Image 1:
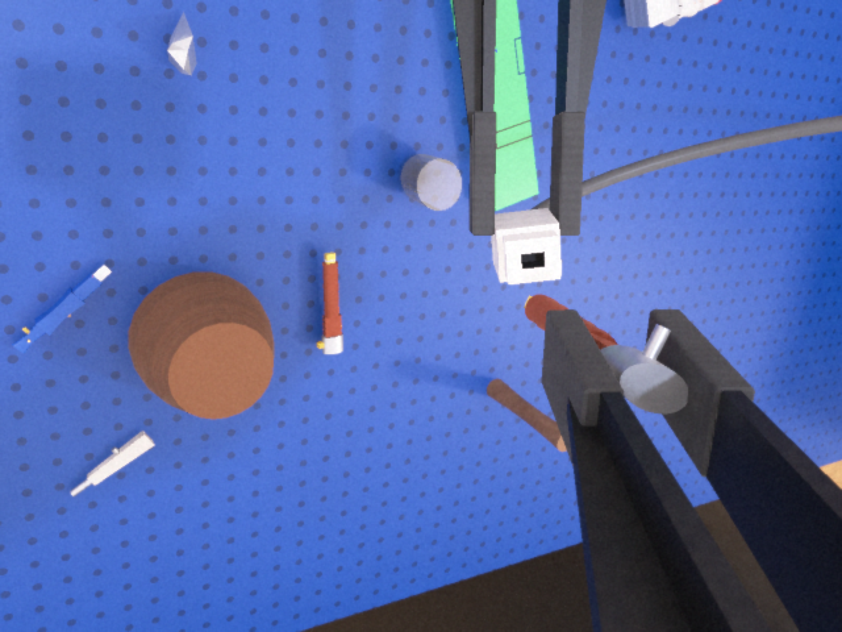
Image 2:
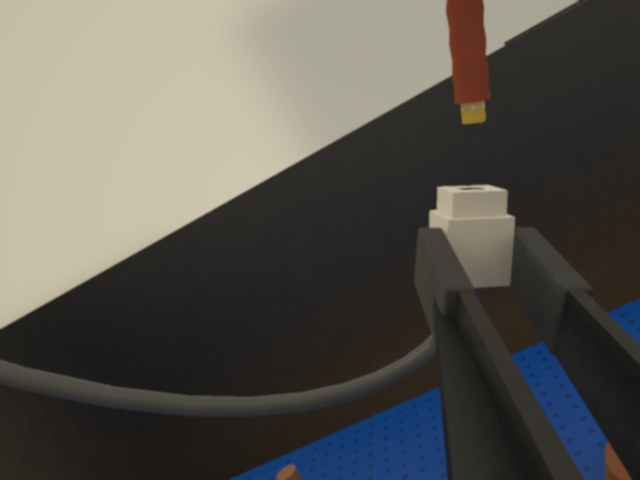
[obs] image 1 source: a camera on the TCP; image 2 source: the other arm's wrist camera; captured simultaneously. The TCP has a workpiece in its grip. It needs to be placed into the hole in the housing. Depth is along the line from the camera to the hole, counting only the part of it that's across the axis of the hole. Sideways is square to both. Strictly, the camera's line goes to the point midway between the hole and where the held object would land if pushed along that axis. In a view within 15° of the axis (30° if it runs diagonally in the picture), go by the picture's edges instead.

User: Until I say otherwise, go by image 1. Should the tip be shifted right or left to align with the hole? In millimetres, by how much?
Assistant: 4 mm right

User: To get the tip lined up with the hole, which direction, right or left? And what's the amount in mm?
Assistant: 4 mm right

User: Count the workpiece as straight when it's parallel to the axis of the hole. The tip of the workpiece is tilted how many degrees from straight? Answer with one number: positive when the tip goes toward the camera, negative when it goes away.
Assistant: -3°

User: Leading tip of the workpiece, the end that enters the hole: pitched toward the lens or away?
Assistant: Away

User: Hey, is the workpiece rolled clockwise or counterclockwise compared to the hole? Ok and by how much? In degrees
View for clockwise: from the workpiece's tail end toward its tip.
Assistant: 31° clockwise

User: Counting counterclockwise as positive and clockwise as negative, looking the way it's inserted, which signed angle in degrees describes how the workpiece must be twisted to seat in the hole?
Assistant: 31°

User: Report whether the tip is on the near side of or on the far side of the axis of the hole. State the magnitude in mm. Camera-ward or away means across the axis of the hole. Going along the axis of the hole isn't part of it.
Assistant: 5 mm to the far side

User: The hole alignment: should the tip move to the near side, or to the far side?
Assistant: Near side

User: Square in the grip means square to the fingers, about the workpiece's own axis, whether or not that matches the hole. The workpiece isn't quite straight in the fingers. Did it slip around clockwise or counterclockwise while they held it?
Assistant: It slipped around clockwise, 24 degrees.
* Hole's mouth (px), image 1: (533,260)
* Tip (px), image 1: (535,305)
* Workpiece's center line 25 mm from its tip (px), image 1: (573,331)
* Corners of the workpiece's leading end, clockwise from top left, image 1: (528,294), (547,303), (541,315), (523,307)
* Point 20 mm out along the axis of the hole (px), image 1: (546,286)
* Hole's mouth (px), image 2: (471,188)
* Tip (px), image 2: (474,121)
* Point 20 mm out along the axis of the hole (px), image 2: (474,107)
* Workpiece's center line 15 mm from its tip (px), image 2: (469,61)
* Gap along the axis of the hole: 17 mm
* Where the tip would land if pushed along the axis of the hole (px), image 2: (471,185)
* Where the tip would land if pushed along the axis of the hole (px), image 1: (525,282)

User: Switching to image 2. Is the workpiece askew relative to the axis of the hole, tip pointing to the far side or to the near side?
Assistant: Far side
